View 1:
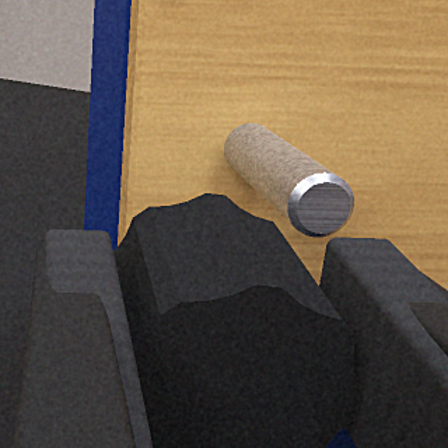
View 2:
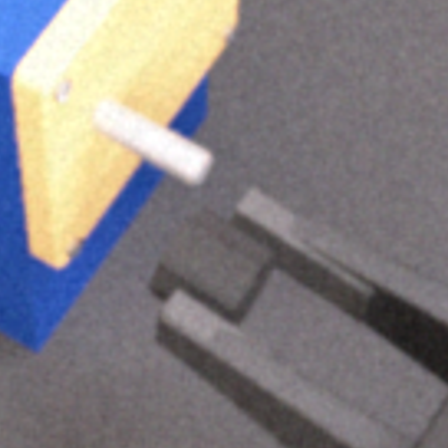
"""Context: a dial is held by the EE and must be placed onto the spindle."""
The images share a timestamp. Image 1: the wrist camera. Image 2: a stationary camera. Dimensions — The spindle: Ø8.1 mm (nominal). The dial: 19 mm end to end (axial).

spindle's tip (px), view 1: [324, 208]
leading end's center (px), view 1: [195, 280]
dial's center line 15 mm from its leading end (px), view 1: [228, 364]
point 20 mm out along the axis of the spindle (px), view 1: [419, 284]
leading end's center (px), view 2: [176, 248]
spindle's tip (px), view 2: [204, 171]
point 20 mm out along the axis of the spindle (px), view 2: [283, 214]
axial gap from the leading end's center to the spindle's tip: 0.003 m
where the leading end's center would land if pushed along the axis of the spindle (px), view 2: [166, 242]
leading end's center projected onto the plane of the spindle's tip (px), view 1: [189, 270]

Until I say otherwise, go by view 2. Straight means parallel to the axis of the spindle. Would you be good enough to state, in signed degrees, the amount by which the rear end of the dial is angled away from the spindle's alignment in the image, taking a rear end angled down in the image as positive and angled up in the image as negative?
+4°

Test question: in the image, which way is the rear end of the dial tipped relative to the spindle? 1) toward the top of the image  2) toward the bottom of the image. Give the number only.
2

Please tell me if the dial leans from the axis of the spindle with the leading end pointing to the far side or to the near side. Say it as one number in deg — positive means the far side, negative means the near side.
-4

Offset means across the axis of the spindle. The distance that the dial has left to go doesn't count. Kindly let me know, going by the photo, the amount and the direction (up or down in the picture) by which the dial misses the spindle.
Down, 17 mm

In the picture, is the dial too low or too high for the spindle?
It's too low in the picture.

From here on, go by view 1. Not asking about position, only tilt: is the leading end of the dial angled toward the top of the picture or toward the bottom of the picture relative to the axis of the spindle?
up
